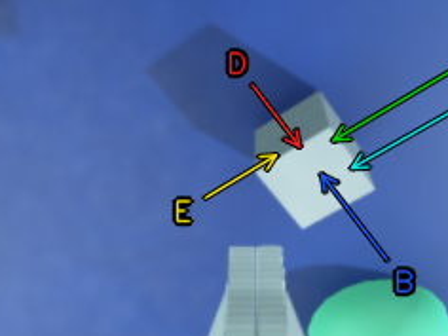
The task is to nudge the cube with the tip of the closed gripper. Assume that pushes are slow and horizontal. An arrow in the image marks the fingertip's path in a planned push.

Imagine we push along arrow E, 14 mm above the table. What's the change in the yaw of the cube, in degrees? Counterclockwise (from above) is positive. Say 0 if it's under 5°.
-32
